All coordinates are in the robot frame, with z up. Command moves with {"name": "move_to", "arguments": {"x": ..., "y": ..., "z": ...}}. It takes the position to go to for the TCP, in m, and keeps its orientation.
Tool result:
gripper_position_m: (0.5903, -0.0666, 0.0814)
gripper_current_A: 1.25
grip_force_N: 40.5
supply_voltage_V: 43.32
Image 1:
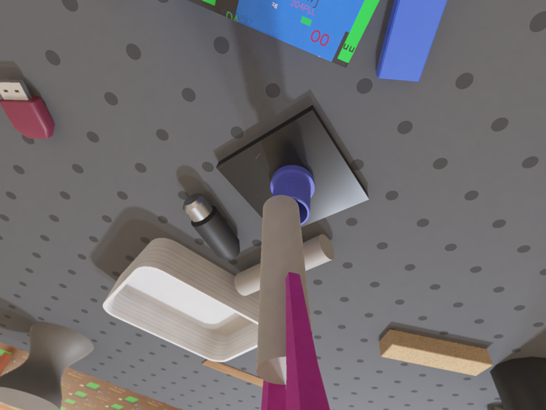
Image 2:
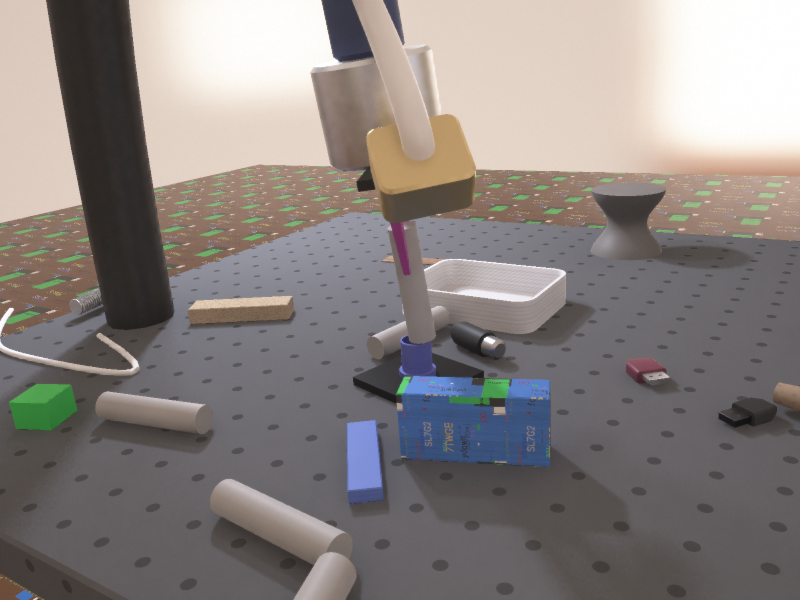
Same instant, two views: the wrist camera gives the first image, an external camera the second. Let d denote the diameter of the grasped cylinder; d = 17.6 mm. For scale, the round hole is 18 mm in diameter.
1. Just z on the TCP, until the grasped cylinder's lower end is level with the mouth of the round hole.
{"name": "move_to", "arguments": {"x": 0.5903, "y": -0.0666, "z": 0.0792}}
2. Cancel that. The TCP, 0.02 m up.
{"name": "move_to", "arguments": {"x": 0.5903, "y": -0.0666, "z": 0.1014}}
